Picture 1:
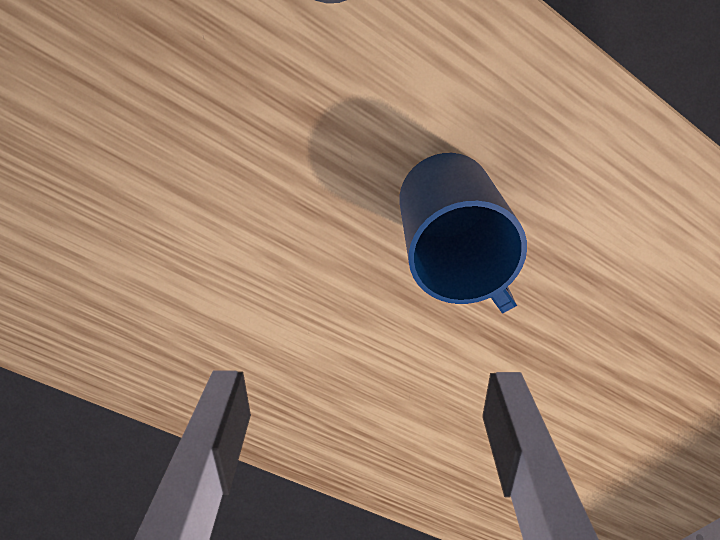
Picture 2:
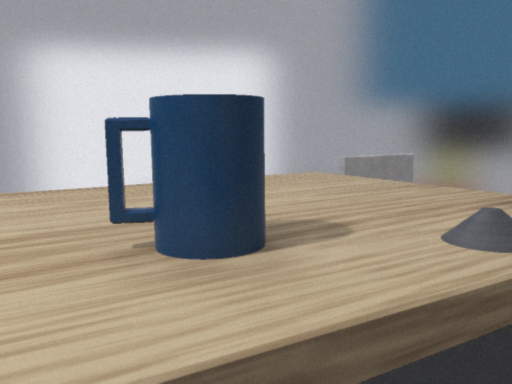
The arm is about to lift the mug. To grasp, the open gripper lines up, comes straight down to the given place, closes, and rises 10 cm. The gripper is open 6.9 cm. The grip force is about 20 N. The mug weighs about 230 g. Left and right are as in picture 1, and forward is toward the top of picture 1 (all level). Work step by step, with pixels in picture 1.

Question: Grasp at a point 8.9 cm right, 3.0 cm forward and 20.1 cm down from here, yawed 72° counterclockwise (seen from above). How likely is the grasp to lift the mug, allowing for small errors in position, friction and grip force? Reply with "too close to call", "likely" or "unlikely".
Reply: Open fingertips: (486, 174) and (537, 66)
Their height above the table: 6.3 cm
Way in: a finger hits the mug at (498, 205).
Answer: unlikely
